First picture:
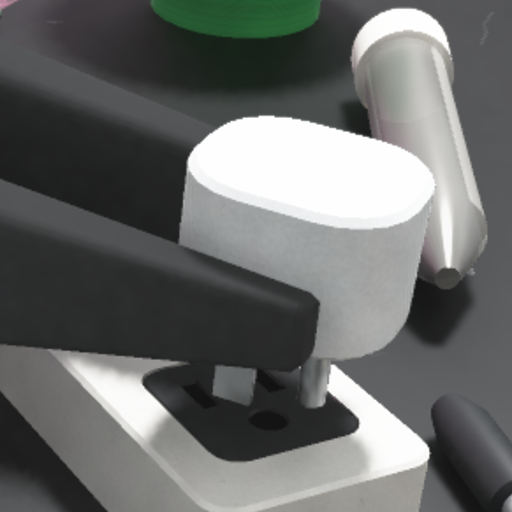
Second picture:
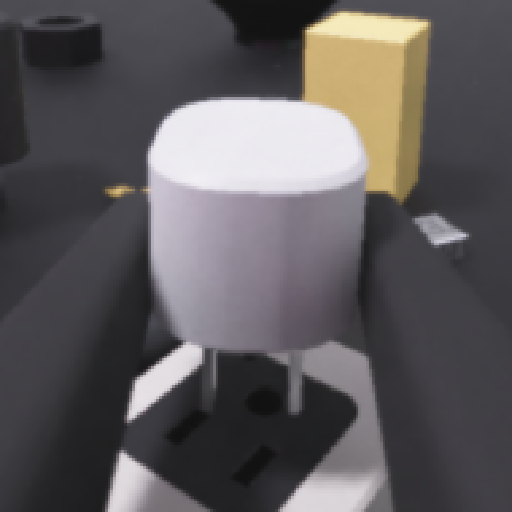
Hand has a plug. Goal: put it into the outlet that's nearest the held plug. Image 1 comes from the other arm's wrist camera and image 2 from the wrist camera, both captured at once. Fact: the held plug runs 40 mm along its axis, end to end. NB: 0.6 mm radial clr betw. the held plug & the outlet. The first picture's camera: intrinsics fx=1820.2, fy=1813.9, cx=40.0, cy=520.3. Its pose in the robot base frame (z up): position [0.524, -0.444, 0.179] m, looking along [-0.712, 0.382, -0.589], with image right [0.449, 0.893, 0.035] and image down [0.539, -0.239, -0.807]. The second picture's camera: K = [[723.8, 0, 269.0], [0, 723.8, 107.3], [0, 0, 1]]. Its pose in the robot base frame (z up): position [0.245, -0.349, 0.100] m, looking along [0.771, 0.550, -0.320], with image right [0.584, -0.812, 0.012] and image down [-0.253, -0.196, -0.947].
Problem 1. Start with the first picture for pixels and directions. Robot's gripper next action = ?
Twist the plug 36° clockwise, as seen from its top. Shift the plug 4 mm left and 3 mm farther from the camera. Then guide it straight in.
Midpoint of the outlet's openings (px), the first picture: (249, 401)
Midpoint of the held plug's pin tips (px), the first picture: (276, 390)
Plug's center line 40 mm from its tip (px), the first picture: (311, 167)
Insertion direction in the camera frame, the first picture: [-0.04, 0.81, 0.59]
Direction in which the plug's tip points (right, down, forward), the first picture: [-0.05, 0.79, 0.62]
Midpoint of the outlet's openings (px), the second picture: (241, 422)
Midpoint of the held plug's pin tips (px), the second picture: (252, 377)
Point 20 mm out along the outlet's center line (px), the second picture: (241, 309)
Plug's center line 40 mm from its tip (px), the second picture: (259, 136)
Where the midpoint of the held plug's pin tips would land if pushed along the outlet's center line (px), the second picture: (251, 400)
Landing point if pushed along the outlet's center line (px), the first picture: (273, 413)

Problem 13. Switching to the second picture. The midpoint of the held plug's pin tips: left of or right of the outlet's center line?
Right

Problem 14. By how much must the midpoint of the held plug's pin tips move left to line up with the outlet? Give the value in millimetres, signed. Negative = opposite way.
+2

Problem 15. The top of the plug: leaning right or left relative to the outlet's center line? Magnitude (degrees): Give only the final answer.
Right, 1°

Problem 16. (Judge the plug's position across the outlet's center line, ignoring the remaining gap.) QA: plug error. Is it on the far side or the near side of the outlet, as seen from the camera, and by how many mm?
Far side, 5 mm
